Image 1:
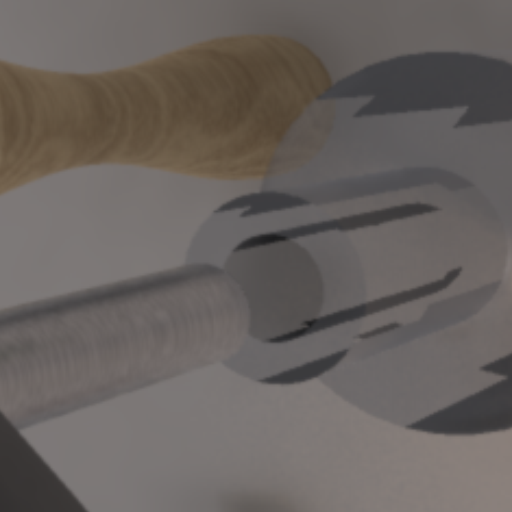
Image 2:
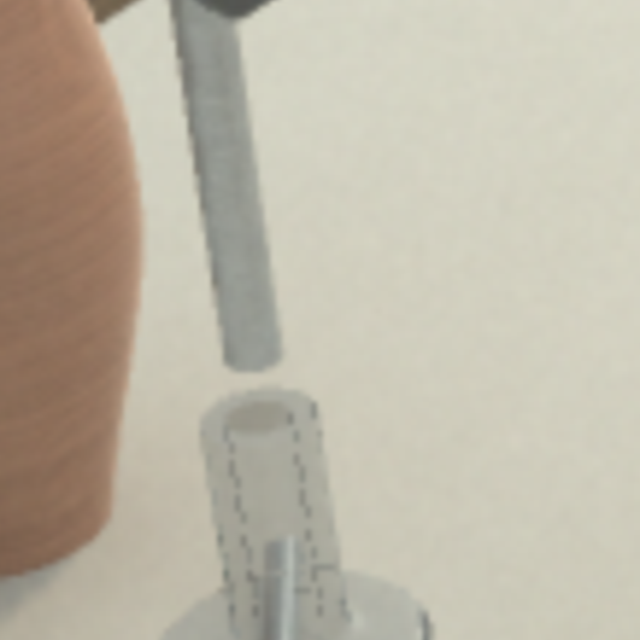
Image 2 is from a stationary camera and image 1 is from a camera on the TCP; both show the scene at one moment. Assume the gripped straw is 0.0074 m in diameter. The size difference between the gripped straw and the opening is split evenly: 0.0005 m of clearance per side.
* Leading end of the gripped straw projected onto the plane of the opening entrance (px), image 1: (258, 298)
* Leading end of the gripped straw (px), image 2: (254, 357)
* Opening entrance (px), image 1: (270, 288)
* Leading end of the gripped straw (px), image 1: (202, 313)
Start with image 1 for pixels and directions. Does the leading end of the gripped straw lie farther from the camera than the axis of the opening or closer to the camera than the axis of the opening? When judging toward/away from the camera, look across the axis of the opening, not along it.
Farther
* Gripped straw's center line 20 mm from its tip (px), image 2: (232, 211)
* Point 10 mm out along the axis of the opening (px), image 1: (209, 305)
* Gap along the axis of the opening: 9 mm
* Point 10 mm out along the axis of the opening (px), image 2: (247, 347)
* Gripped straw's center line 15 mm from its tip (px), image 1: (94, 344)
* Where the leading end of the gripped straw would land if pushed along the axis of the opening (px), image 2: (264, 421)
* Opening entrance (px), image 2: (258, 417)
